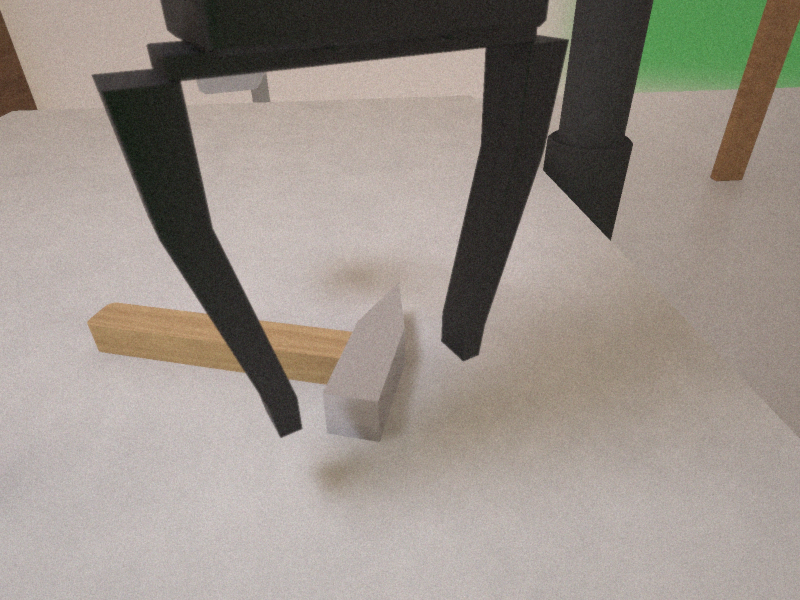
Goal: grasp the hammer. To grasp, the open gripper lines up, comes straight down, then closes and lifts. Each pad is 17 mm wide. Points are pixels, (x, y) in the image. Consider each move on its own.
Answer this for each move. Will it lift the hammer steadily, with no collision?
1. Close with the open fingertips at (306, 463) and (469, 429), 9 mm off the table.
No
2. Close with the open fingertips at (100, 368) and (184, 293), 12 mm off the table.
No
